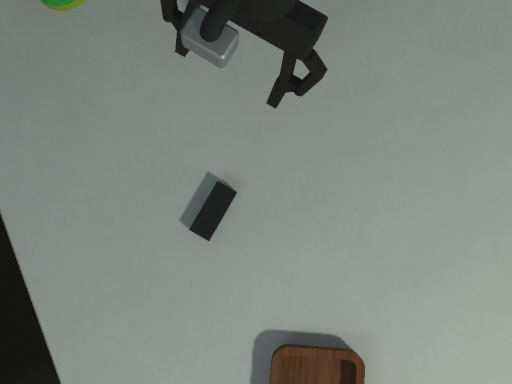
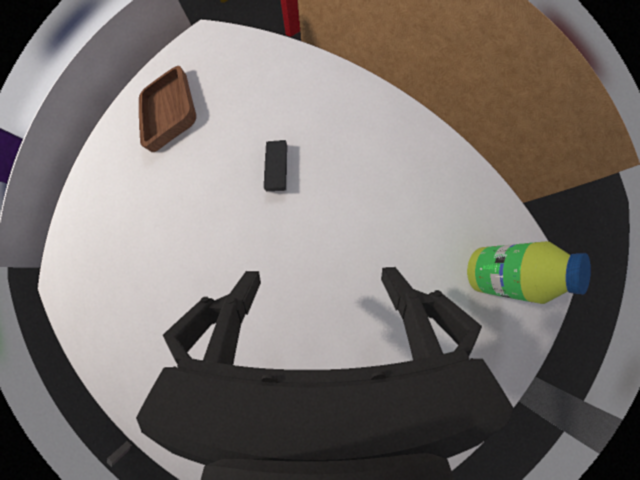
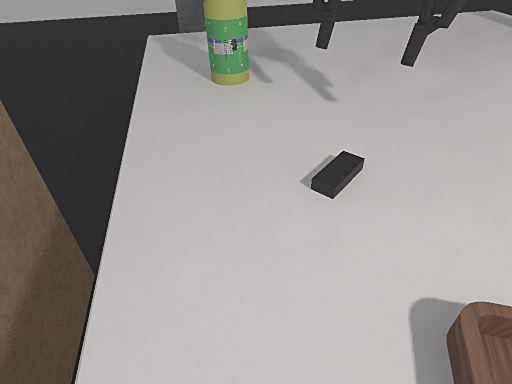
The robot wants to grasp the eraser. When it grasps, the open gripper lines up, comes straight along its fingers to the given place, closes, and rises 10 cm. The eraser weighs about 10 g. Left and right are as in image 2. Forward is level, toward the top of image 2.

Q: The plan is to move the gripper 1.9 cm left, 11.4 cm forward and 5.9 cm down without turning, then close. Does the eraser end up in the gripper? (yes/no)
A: yes
